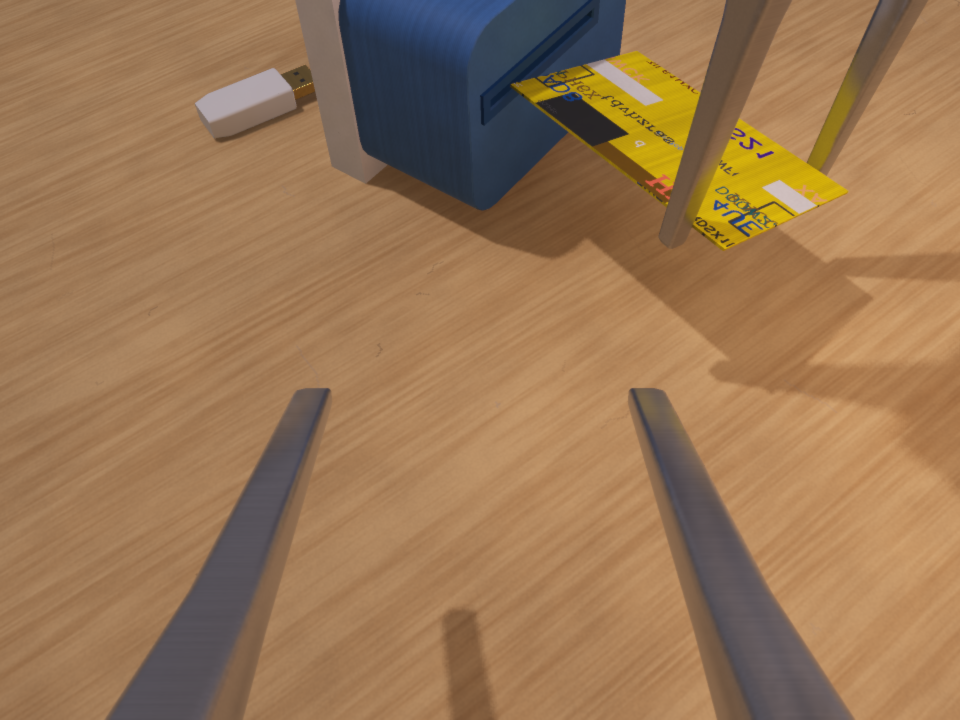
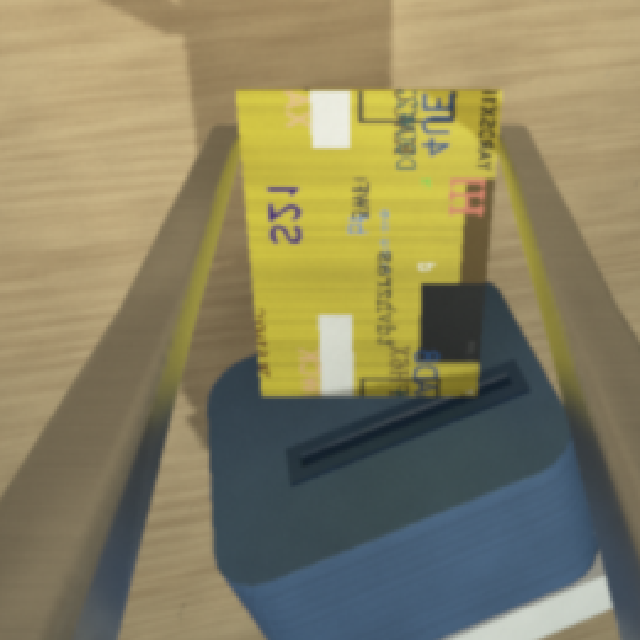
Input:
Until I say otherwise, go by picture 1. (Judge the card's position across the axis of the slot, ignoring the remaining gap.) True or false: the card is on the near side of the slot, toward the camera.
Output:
False
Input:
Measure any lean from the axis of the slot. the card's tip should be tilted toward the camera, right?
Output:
yes
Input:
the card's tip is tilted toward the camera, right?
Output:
no
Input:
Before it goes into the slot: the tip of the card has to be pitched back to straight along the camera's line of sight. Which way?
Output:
Toward the lens
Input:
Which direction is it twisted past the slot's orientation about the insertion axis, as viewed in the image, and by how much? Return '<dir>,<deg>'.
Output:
clockwise,12
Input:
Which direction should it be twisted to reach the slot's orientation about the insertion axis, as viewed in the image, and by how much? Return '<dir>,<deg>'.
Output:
counterclockwise,12
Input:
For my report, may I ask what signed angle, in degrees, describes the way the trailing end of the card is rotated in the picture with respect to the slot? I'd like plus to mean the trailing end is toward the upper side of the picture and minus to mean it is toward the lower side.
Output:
-10°
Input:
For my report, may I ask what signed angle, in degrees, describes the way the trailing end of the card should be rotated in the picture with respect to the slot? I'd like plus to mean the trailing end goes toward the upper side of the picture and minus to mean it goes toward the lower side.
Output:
+10°
